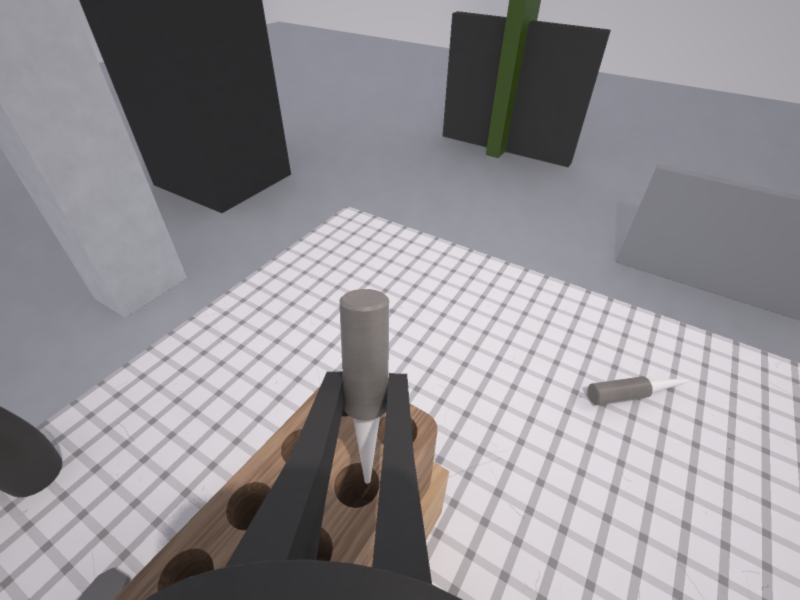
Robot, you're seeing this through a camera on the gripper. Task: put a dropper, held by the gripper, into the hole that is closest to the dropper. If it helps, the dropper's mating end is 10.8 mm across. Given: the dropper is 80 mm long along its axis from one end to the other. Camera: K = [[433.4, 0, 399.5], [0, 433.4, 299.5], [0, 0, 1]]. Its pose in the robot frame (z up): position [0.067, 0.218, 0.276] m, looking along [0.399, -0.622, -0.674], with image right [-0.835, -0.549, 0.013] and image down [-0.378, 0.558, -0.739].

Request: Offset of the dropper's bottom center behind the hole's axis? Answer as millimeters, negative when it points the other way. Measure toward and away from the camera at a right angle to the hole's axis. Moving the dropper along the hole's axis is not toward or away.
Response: -1

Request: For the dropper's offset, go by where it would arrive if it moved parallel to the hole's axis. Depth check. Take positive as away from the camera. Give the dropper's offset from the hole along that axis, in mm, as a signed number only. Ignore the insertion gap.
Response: -1

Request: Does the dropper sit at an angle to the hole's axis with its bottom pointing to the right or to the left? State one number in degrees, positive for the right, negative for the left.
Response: -3

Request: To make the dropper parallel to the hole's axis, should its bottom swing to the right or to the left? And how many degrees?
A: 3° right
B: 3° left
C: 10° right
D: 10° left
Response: A

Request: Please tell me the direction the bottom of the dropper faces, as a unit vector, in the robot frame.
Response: [-0.16, 0.26, -0.95]

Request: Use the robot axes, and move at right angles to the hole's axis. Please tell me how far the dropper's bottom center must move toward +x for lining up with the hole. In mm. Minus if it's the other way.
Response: +4

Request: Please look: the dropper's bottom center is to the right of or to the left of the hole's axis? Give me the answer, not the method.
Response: Right

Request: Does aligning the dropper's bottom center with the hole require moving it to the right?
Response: No

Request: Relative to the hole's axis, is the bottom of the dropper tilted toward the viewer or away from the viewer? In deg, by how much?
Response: Toward, 17°

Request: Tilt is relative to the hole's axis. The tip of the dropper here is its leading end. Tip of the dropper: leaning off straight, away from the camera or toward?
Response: Toward

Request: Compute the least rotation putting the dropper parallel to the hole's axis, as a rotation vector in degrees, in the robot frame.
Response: [-15, -9, 0]
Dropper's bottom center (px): x=367, y=481
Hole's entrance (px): x=356, y=484
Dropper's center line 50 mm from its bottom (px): x=365, y=376
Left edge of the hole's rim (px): x=334, y=488
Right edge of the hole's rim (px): x=379, y=481
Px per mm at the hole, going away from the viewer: 2.4
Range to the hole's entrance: 19.1 cm
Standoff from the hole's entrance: 3 mm
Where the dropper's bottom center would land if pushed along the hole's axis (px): x=367, y=485
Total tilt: 18°
